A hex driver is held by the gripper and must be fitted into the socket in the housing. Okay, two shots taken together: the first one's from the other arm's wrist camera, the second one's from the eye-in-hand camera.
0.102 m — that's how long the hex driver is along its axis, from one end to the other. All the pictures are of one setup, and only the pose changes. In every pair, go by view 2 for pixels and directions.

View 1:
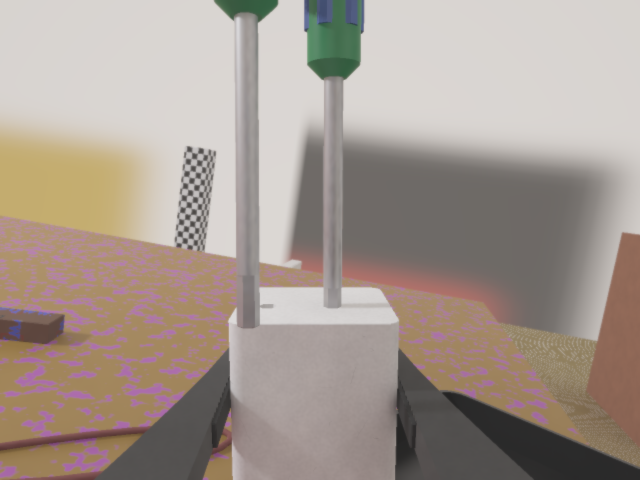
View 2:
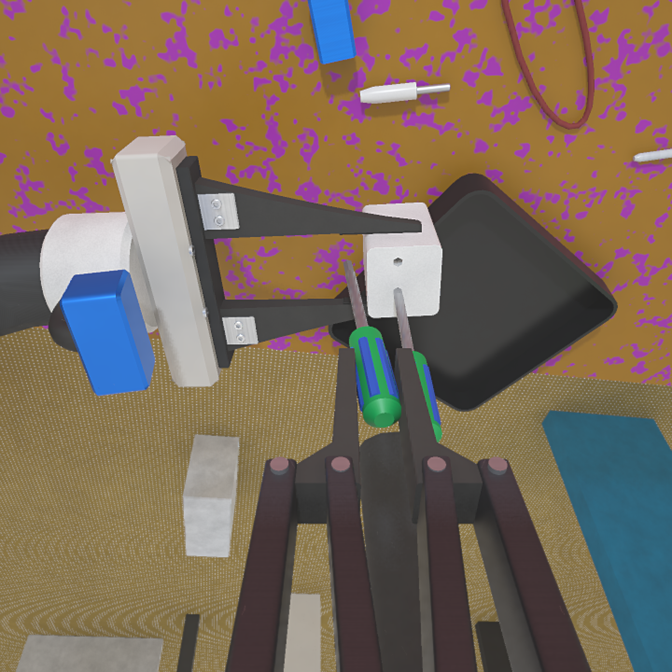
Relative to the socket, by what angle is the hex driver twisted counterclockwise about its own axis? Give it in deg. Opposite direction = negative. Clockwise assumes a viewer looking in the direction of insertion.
+11.3
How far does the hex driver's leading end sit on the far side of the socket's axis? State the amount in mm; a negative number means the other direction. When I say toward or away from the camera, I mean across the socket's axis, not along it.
-3.5
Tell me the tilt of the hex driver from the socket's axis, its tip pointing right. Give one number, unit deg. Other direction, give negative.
-5.0
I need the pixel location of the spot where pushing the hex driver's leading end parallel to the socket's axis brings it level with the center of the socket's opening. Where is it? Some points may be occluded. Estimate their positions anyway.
(347, 261)
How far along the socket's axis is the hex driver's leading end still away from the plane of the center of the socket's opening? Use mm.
2.2 mm

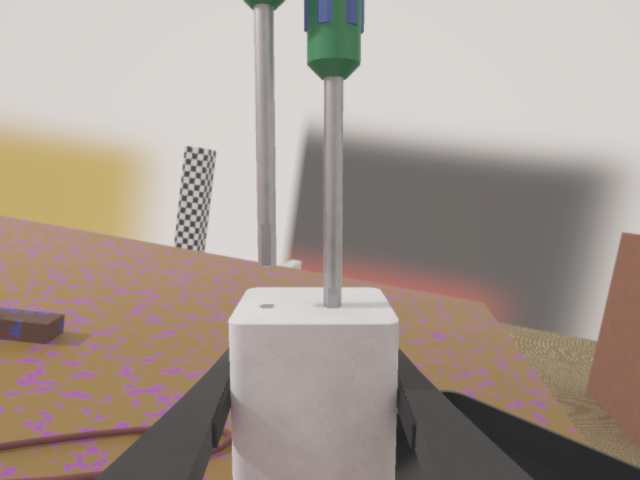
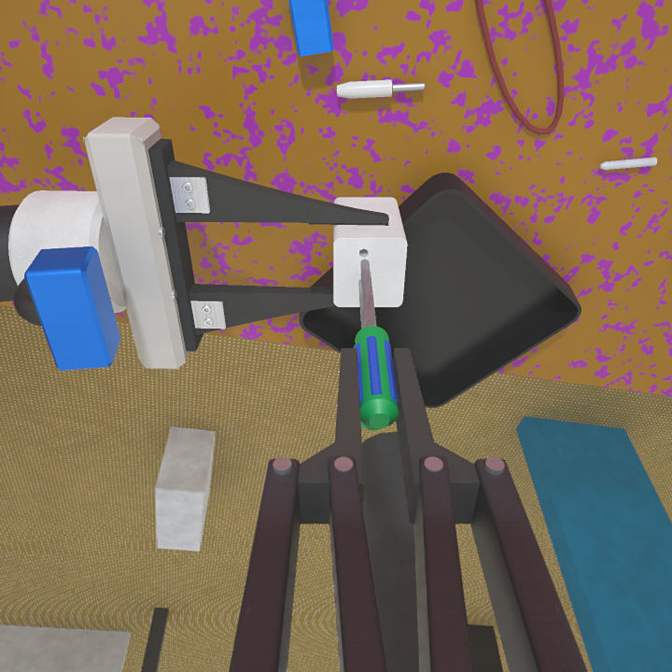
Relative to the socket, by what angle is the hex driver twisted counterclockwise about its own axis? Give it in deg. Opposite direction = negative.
0.0
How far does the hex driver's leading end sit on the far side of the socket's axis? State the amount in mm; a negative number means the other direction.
0.0
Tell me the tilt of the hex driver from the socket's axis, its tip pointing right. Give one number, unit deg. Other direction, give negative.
0.0
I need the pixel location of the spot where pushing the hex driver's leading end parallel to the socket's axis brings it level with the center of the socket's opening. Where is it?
(363, 253)
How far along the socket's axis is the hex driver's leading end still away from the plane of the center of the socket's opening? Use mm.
9.8 mm

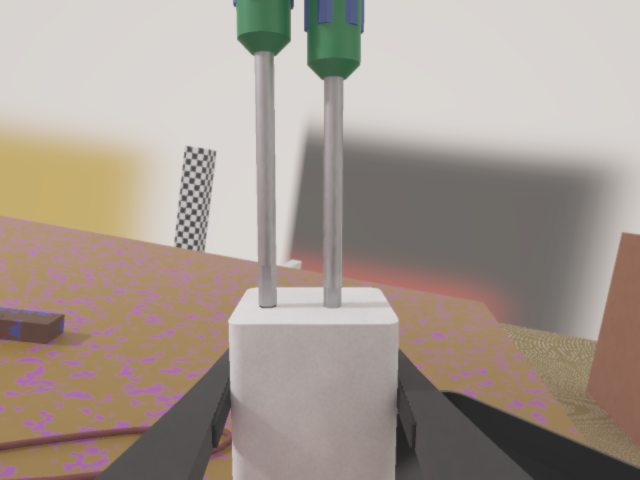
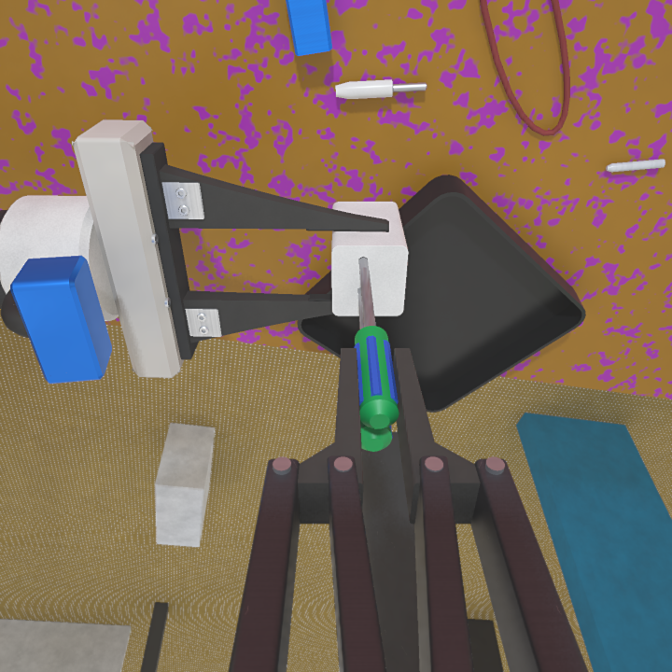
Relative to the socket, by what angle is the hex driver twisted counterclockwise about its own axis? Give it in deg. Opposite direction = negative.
0.0
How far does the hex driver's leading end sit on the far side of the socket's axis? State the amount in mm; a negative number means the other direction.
0.0
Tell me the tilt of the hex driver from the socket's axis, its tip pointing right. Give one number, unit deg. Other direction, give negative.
-0.4
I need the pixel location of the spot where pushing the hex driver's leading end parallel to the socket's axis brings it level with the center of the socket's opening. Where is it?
(363, 260)
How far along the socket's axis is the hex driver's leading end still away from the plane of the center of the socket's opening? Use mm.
0.2 mm

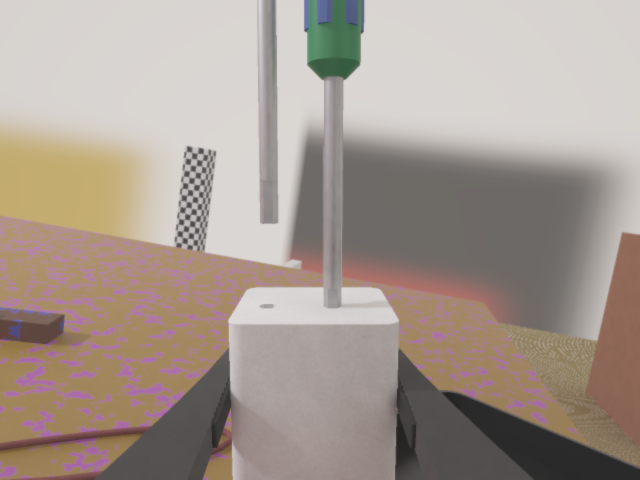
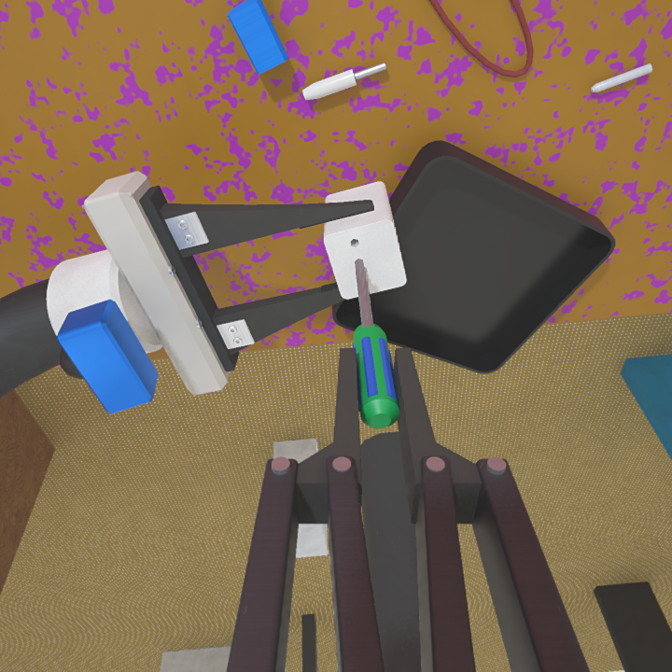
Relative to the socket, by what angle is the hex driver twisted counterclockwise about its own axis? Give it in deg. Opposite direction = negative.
-1.5
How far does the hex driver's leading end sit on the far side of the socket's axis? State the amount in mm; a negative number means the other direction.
+0.2
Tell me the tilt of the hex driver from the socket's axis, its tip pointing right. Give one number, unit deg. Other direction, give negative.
-1.5
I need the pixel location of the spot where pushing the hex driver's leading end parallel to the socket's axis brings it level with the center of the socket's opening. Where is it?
(357, 243)
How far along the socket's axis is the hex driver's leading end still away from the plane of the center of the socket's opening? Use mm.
19.7 mm

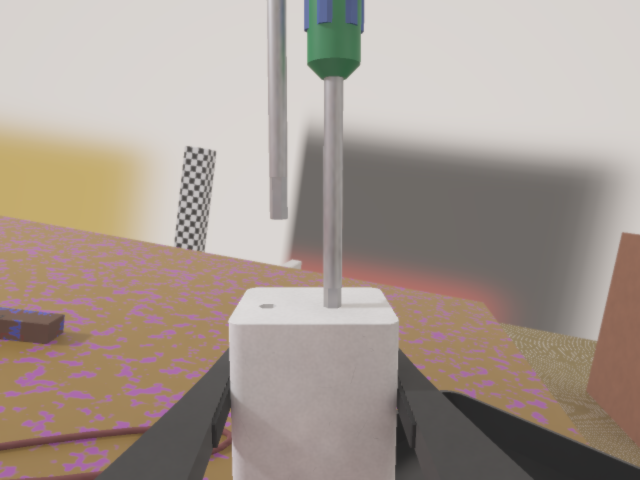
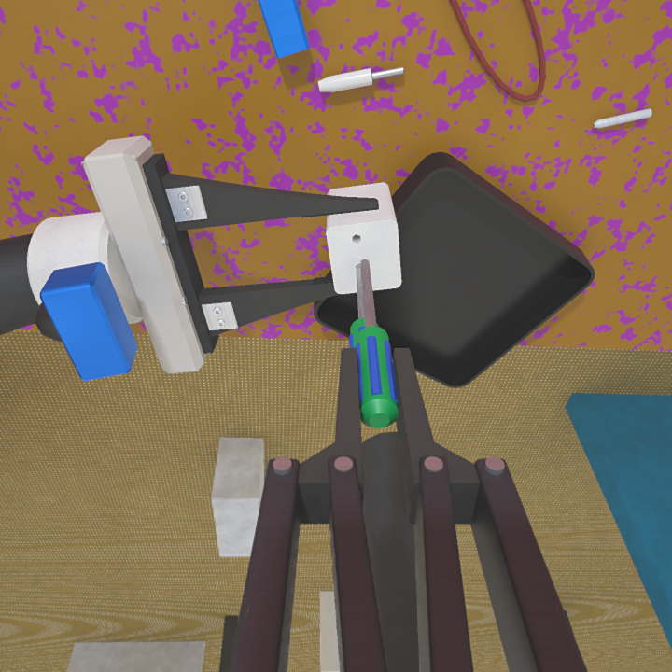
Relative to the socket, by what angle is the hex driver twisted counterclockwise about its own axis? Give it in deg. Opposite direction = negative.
-7.4
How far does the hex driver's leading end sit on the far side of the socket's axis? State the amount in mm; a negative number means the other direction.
+2.5
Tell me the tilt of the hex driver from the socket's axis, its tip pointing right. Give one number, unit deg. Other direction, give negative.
0.0
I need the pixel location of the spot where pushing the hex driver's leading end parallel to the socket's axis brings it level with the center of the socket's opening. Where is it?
(362, 243)
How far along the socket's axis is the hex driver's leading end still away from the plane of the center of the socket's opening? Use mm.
20.6 mm

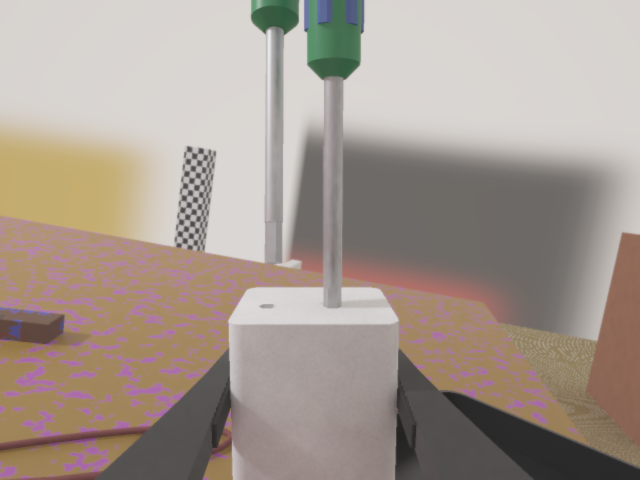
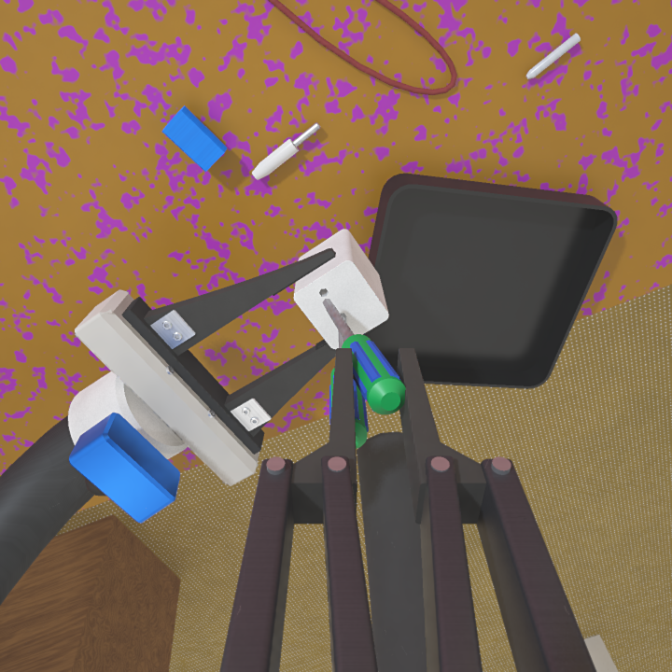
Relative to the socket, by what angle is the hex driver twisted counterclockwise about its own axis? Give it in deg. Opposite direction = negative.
-11.3
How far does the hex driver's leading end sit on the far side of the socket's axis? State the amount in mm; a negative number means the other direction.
+0.7
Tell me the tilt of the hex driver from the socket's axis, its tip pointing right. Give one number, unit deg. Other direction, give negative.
-10.3
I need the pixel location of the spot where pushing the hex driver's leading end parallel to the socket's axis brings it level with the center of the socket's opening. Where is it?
(326, 294)
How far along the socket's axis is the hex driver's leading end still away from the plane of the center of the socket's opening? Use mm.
10.1 mm
